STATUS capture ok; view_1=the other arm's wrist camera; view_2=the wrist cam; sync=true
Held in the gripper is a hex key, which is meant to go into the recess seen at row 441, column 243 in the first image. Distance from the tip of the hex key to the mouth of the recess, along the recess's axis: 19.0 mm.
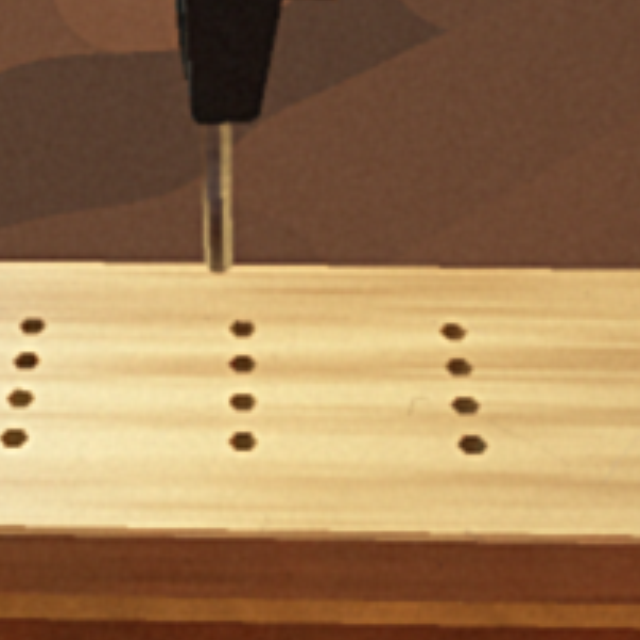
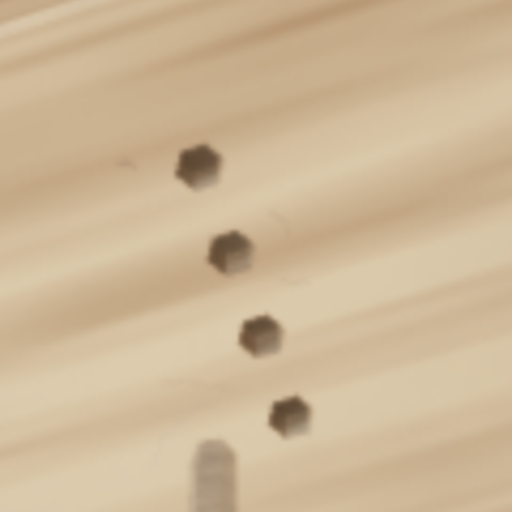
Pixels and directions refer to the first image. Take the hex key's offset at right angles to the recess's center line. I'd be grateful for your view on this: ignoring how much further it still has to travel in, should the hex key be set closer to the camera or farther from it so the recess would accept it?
closer
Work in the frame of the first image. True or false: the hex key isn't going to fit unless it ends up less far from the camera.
True
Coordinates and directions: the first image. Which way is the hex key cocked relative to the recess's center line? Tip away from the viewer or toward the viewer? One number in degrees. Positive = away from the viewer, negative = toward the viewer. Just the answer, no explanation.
1
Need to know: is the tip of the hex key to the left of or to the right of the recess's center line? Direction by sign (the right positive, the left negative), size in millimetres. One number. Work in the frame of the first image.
-3.3
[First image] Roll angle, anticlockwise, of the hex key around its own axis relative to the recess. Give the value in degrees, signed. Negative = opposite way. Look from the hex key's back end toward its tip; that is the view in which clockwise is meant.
-8
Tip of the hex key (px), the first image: [218, 266]
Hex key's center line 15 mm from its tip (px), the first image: [215, 151]
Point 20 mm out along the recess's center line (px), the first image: [247, 309]
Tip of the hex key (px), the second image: [214, 456]
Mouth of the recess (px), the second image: [291, 417]
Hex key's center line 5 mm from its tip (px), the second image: [212, 496]
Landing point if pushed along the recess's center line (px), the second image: [211, 328]
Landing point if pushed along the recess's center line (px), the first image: [217, 391]
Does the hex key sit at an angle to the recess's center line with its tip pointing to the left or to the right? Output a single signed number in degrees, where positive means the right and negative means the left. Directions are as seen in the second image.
1
